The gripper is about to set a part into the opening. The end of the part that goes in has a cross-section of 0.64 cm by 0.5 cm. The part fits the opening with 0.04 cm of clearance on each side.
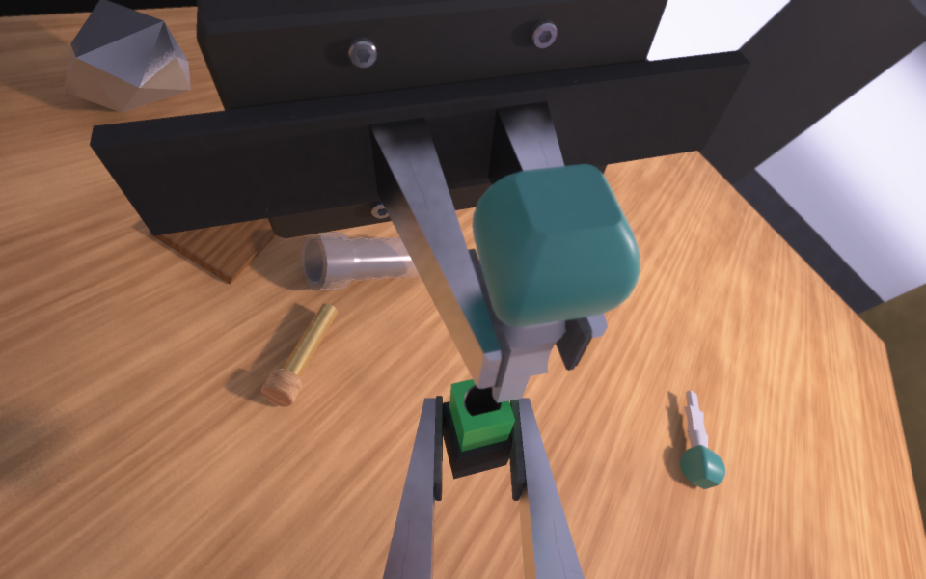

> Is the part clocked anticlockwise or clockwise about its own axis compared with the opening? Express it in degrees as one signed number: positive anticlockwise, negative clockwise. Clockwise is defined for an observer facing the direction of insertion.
-4
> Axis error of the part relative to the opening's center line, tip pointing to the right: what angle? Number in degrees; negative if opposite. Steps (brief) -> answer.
Tip at (507, 392)
50 mm back along its center line: (555, 237)
If it were straight, that would be at (556, 237)
The difference has a component of 1.4 px to the left
At about 8.04 px/mm, that's 1.4 / 8.04 = 0.2 mm
Its back end leans asin(0.2 / 50) = 0° that way
Answer: 0
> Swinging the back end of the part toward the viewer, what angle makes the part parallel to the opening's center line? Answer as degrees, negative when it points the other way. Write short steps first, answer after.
Tip at (507, 392)
50 mm back along its center line: (555, 237)
If it were straight, that would be at (556, 237)
The difference has a component of 0.2 px away from the viewer
At about 5.99 px/mm, that's 0.2 / 5.99 = 0.0 mm
Its back end leans asin(0.0 / 50) = 0° that way
Answer: 0
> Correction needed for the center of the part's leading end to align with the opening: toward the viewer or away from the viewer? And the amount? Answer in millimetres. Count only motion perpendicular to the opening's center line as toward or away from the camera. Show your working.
Tip at (507, 392), opening at (482, 401)
Gap along the axis ≈ 1.8 mm
Pushed straight in, it lands at (506, 396)
Its miss has a component of 11.8 px away from the viewer
Scale that way ≈ 4.49 px/mm
Offset = 11.8 / 4.49 = 2.6 mm
Answer: toward, 2.6 mm
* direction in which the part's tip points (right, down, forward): [-0.05, 0.56, 0.83]
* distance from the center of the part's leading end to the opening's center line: 5.2 mm
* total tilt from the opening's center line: 0 degrees
